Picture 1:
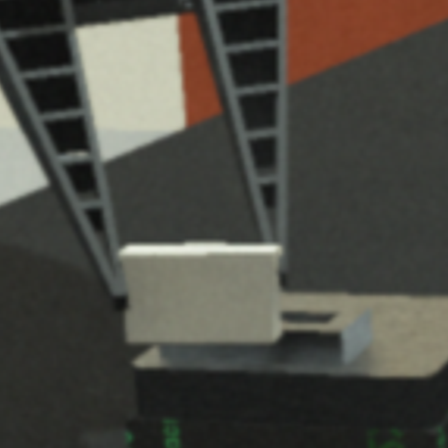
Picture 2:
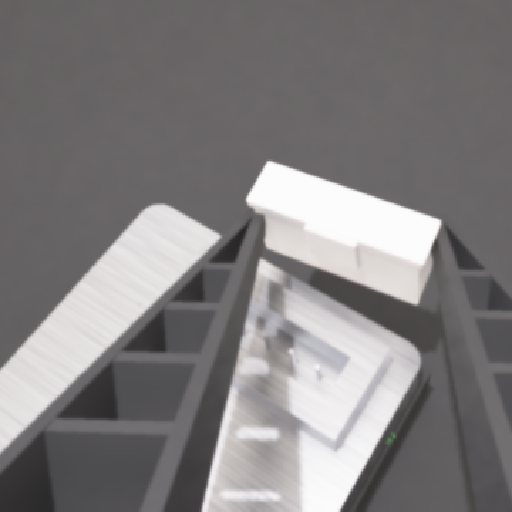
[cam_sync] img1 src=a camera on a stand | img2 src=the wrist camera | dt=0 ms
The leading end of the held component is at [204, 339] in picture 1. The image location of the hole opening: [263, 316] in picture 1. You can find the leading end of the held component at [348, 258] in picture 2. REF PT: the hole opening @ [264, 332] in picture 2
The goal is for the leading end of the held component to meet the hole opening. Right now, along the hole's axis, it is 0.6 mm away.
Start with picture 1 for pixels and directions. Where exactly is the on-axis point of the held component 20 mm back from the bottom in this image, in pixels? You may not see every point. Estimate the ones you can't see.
[199, 250]

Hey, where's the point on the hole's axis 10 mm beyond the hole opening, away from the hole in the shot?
[260, 273]

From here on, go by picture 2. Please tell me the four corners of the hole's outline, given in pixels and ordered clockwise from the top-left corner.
[210, 273], [351, 356], [325, 398], [181, 309]

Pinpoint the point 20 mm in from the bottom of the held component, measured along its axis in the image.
[342, 211]

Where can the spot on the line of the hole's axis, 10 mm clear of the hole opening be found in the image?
[258, 311]

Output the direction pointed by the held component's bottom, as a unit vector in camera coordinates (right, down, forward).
[0.07, 0.54, 0.84]

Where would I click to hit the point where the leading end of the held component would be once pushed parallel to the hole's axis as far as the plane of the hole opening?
[348, 259]

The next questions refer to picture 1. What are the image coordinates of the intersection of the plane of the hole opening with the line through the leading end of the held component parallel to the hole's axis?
[204, 342]

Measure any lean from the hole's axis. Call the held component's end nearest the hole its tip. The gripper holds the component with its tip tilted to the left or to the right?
The tip is tilted to the left.

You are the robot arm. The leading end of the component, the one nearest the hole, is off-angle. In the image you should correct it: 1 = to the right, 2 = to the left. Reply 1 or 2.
1

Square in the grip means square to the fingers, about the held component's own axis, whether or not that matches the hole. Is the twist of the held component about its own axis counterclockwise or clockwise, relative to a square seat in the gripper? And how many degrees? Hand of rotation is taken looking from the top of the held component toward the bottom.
Clockwise, 22°

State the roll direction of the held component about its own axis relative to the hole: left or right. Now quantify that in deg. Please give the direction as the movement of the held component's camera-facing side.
Right, 8°

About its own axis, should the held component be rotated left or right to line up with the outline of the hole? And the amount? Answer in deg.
Left, 8°

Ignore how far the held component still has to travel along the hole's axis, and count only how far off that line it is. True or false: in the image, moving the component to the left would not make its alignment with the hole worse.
False

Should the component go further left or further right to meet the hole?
right

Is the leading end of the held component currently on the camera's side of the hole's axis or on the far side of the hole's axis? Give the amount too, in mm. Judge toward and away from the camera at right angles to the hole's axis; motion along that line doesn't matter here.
Camera's side, 18 mm

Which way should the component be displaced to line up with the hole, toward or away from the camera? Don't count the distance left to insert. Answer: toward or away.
away

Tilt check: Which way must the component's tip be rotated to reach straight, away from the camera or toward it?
The tip must be rotated 3° away from the camera.
